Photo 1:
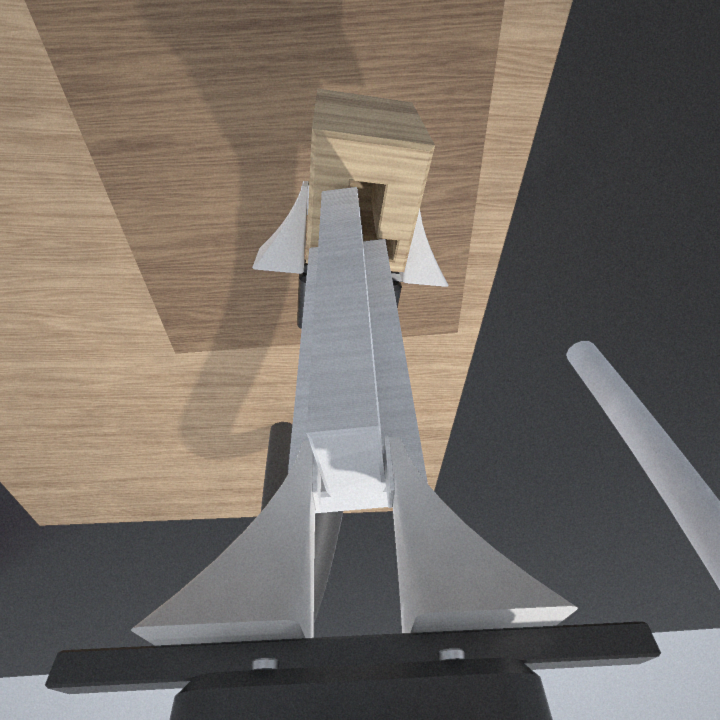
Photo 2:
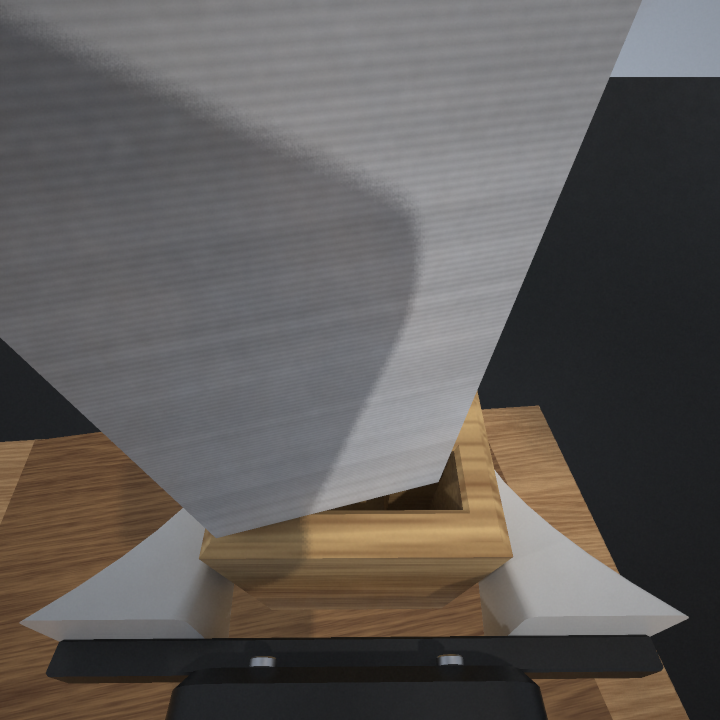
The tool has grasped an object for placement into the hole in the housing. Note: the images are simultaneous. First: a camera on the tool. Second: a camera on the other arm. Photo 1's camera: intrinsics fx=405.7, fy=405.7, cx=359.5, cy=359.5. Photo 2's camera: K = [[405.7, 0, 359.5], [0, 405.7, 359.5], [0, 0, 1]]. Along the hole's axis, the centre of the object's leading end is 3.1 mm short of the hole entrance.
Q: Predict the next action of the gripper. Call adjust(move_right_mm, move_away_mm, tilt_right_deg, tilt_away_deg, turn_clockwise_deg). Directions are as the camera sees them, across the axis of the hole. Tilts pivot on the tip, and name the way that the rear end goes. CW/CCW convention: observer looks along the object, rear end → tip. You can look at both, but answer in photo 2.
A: adjust(9.6, 1.2, 0, 0, 14)
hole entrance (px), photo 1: [362, 222]
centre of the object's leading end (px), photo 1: [344, 227]
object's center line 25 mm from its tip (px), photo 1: [345, 251]
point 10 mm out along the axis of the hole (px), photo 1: [363, 231]
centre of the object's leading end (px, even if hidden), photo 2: [312, 415]
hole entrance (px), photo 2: [356, 414]
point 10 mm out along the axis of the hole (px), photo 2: [356, 389]
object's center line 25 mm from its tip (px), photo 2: [299, 341]
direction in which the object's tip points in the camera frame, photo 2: [0.00, 0.61, 0.79]
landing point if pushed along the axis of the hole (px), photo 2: [313, 422]
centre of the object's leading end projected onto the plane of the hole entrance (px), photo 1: [344, 224]
